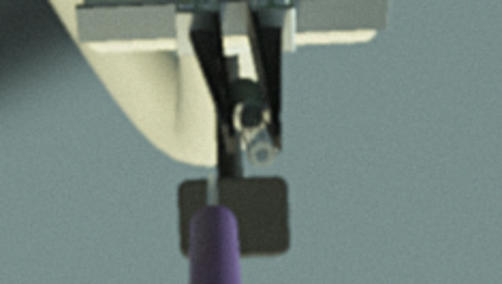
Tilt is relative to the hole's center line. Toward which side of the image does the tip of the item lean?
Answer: Right
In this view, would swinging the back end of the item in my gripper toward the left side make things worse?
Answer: Yes
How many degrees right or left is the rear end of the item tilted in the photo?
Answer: 2° left.
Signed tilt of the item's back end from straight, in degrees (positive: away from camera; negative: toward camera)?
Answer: -9°
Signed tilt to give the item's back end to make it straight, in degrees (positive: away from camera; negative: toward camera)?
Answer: +9°
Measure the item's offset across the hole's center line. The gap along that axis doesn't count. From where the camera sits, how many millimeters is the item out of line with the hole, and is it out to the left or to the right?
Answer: 15 mm, to the left
